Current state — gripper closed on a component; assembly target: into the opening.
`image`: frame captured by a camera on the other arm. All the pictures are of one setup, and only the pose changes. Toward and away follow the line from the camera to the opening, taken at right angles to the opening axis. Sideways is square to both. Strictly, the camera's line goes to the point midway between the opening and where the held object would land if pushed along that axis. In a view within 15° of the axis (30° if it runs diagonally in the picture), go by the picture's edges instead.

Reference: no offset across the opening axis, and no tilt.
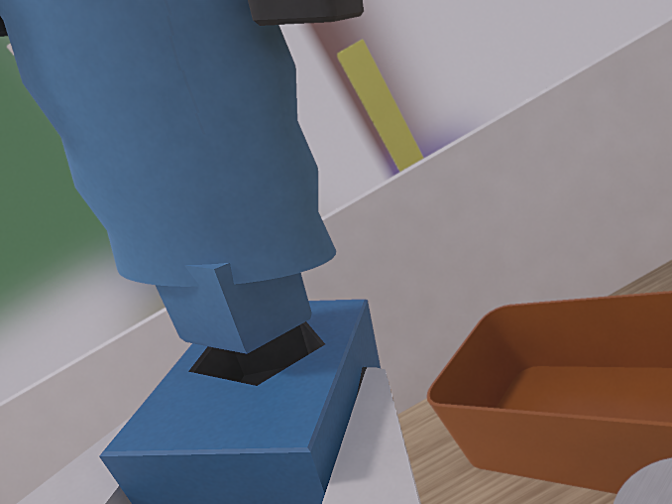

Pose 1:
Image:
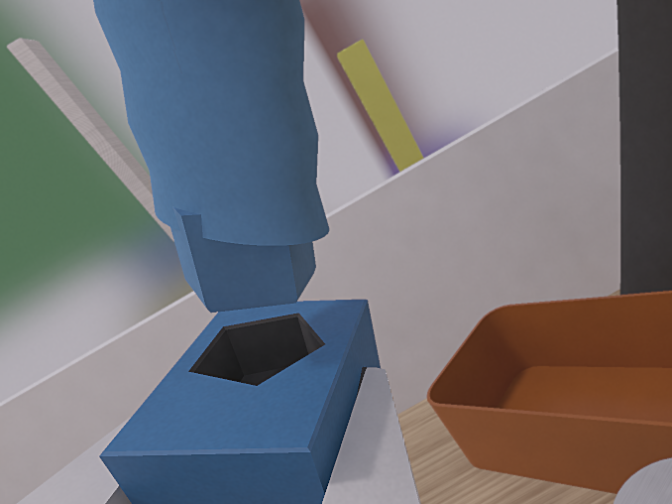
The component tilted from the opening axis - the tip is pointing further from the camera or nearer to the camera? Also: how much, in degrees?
nearer, 2 degrees

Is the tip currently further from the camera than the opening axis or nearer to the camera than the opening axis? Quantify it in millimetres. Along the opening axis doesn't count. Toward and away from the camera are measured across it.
0 mm
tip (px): (254, 286)
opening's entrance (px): (259, 346)
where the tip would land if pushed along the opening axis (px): (273, 342)

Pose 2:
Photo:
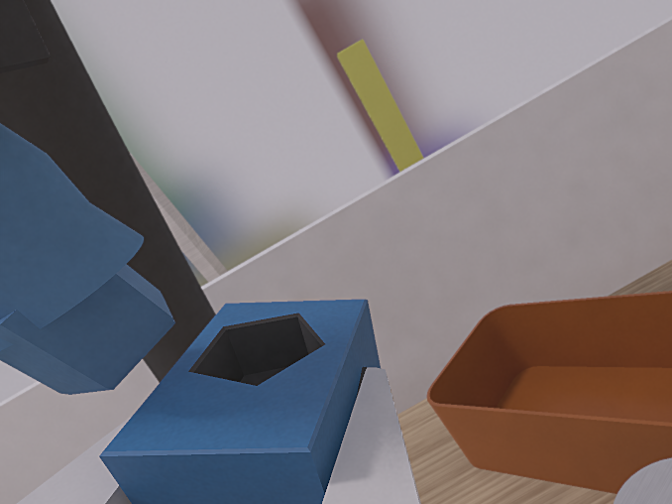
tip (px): (126, 346)
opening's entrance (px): (259, 346)
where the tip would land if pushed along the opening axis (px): (145, 382)

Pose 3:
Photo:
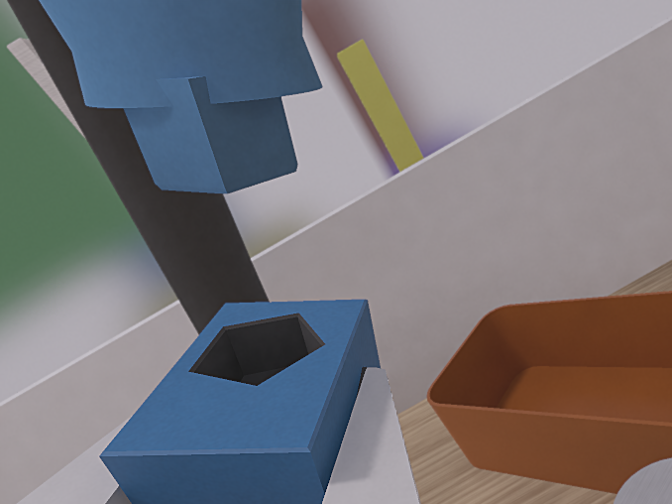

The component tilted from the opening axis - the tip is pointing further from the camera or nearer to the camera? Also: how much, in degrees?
0 degrees

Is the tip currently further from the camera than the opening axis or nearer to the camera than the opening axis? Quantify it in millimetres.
further, 7 mm
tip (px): (232, 175)
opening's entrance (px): (259, 346)
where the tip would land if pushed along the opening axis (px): (278, 320)

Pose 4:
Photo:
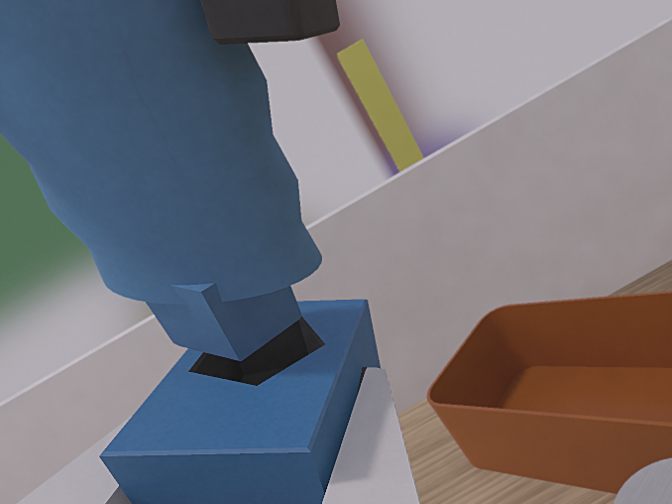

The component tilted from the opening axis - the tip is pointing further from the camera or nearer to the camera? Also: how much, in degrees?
further, 9 degrees

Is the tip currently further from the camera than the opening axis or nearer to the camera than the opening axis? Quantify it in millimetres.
further, 2 mm
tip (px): (241, 320)
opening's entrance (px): (259, 346)
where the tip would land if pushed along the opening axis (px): (250, 343)

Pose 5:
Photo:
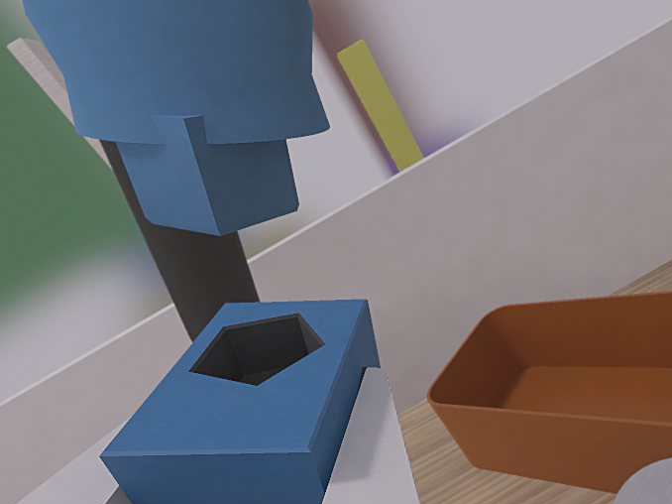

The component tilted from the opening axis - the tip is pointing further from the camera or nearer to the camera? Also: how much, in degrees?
further, 1 degree
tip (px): (229, 209)
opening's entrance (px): (259, 346)
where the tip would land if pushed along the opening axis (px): (274, 342)

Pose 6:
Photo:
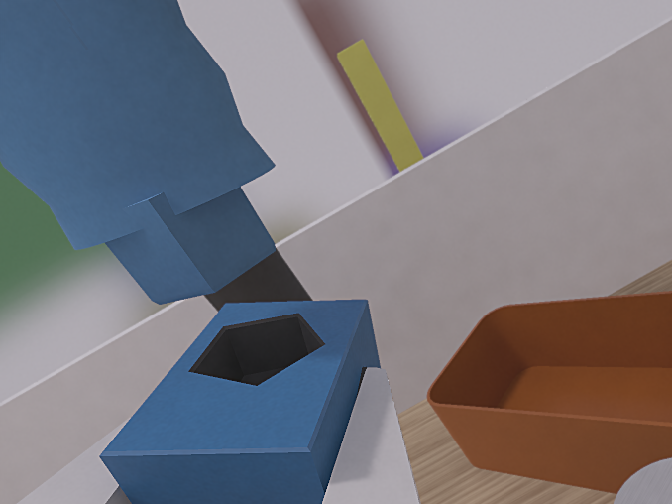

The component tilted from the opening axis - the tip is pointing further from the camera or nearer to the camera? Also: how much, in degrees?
nearer, 9 degrees

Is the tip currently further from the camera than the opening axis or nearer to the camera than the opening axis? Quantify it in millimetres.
further, 4 mm
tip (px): (219, 271)
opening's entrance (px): (259, 346)
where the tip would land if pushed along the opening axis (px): (245, 339)

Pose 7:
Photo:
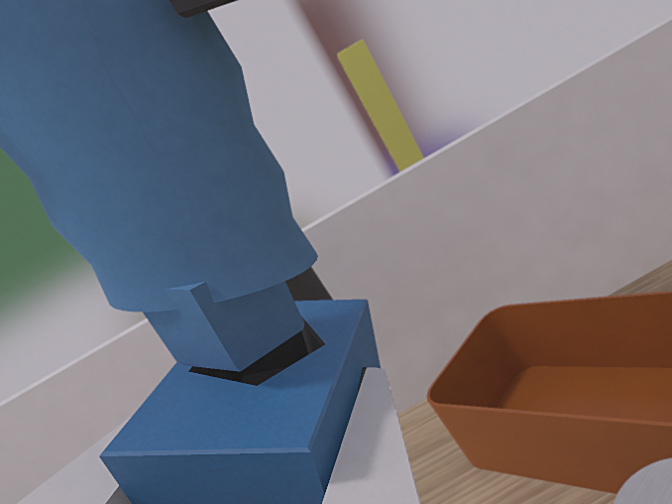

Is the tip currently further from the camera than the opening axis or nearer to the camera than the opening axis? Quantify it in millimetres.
nearer, 2 mm
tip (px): (246, 336)
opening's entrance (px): (259, 346)
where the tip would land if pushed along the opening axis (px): (253, 355)
